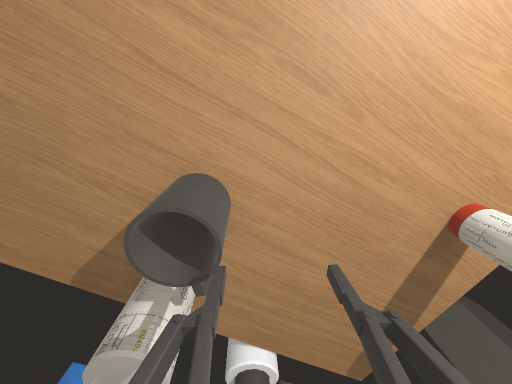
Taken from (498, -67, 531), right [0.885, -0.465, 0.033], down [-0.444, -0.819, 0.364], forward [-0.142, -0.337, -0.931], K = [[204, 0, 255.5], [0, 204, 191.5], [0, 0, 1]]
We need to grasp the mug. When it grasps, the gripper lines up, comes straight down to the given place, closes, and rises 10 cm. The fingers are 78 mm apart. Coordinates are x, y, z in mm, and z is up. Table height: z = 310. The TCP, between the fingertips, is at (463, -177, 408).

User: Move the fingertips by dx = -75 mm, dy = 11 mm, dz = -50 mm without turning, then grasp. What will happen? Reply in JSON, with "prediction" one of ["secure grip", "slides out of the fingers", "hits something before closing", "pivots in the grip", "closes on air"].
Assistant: {"prediction": "secure grip"}
